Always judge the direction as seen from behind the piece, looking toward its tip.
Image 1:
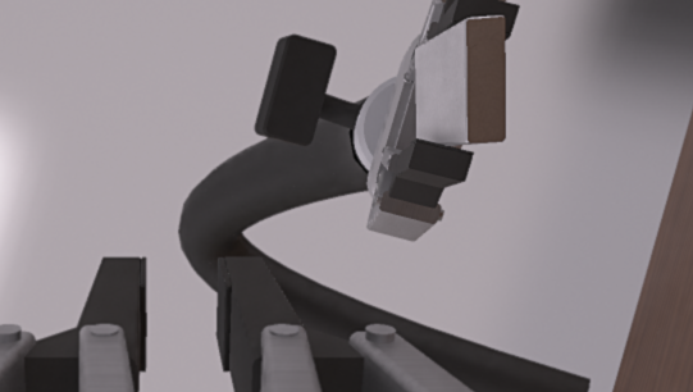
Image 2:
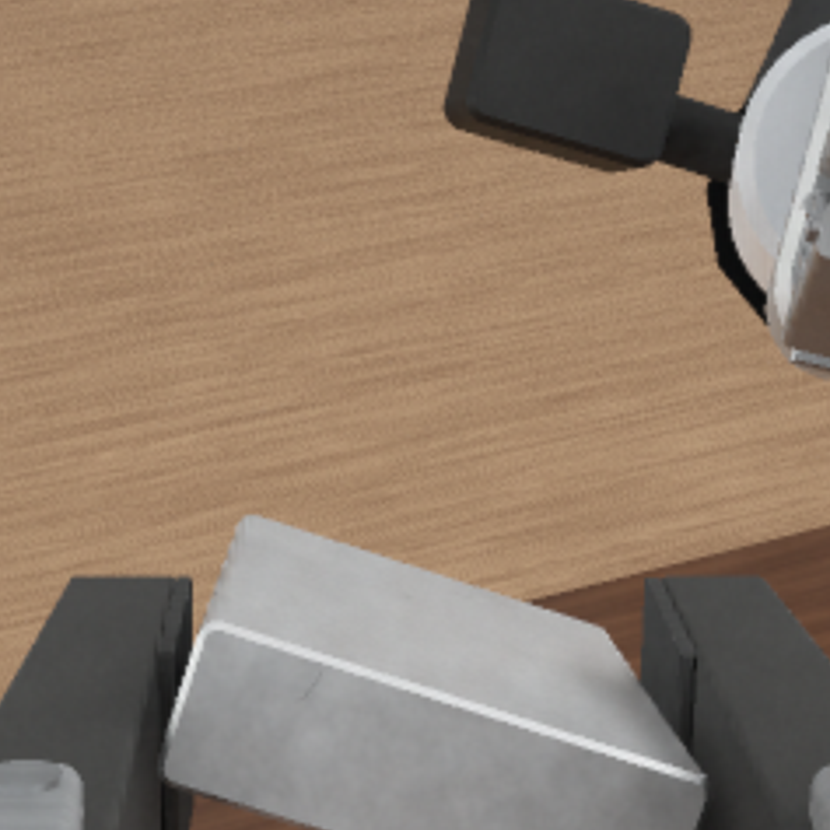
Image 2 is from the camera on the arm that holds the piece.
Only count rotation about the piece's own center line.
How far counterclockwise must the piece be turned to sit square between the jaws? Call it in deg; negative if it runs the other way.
18

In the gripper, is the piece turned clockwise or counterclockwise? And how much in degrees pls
clockwise, 18°
